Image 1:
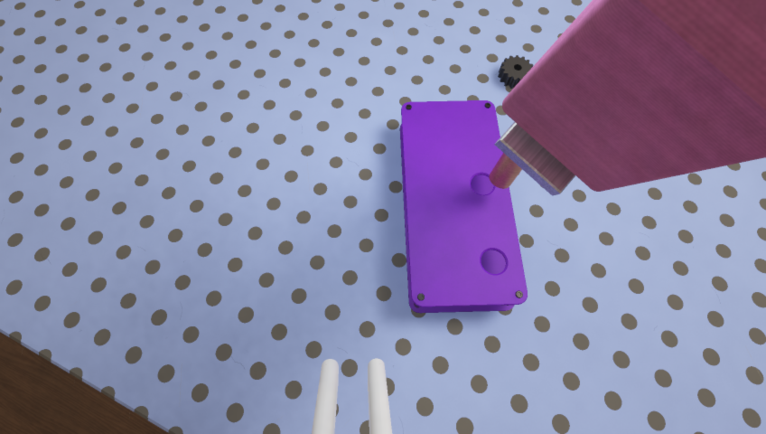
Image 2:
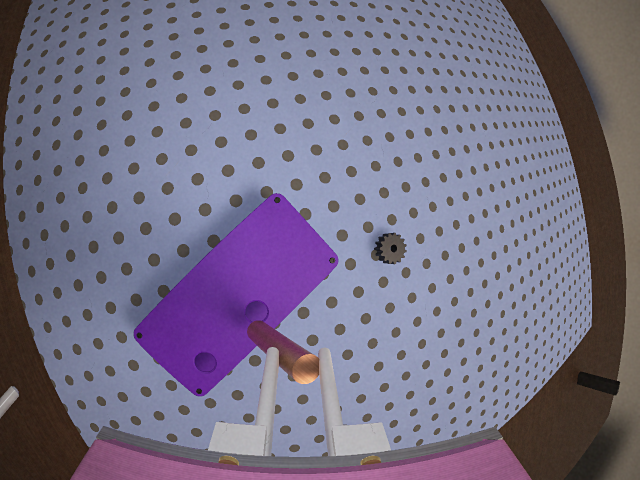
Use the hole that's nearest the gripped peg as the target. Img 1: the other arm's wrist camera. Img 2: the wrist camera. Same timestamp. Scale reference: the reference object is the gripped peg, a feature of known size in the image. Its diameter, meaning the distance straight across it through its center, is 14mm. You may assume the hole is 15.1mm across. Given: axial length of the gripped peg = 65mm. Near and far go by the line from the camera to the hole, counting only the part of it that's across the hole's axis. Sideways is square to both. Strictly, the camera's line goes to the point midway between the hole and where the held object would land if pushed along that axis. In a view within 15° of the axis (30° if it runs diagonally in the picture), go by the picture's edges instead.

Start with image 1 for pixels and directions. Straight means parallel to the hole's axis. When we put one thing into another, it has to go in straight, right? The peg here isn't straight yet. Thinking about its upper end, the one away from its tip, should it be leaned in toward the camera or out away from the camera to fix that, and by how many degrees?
In toward the camera, 14 degrees.

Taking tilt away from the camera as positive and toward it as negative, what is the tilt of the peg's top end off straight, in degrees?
+14°

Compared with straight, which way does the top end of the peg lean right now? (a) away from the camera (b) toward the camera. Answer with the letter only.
a

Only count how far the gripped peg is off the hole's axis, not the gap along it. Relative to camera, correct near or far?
Far

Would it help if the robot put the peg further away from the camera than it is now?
Yes

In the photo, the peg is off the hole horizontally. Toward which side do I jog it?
The left side

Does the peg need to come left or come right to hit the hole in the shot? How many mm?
Left, 8.1 mm
